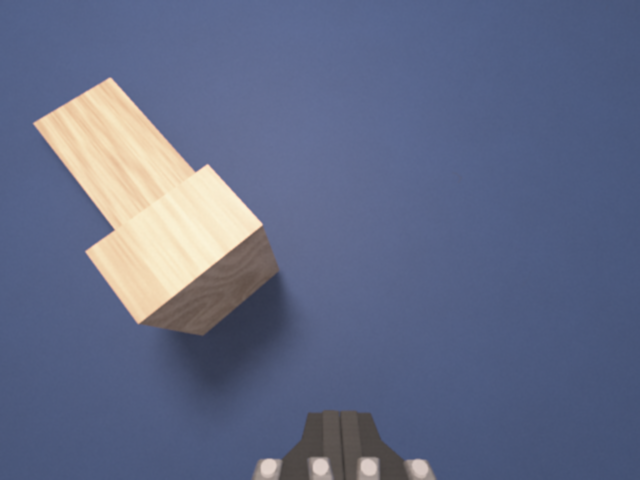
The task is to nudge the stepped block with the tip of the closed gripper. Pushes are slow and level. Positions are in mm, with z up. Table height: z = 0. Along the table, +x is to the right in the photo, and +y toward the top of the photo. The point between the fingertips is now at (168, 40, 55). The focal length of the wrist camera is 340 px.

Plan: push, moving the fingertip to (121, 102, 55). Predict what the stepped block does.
It slides along with almost no turn.
